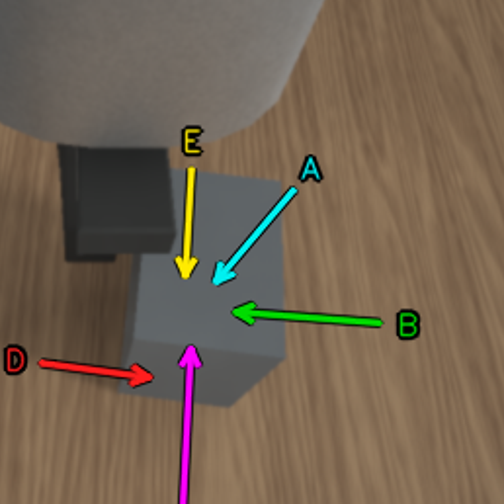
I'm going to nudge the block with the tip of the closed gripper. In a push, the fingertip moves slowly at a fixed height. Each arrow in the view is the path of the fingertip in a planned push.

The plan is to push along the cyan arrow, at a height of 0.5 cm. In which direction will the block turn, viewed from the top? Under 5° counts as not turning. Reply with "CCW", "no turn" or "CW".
no turn
